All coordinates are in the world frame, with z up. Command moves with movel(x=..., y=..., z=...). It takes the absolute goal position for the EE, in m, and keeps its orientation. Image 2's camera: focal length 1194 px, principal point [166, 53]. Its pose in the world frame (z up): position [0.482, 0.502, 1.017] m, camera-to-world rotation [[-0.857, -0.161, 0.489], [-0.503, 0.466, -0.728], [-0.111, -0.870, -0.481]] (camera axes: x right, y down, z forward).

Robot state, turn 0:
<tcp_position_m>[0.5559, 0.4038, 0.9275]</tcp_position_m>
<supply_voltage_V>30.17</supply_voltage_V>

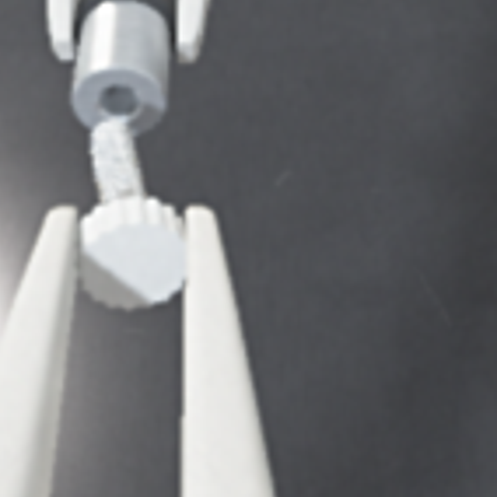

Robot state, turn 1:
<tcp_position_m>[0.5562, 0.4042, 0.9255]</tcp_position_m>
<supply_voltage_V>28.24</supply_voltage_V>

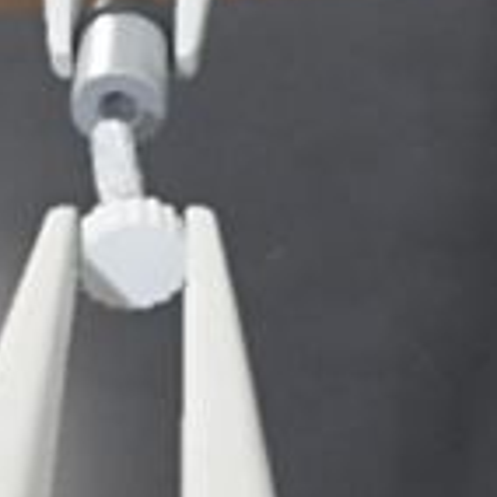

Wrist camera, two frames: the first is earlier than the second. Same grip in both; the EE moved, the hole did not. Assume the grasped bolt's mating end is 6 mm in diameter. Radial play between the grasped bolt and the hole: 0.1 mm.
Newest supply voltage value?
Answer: 28.24 V

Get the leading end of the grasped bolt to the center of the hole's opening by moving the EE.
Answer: movel(x=0.5620, y=0.3940, z=0.9227)

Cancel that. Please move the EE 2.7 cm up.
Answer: movel(x=0.5562, y=0.4042, z=0.9525)
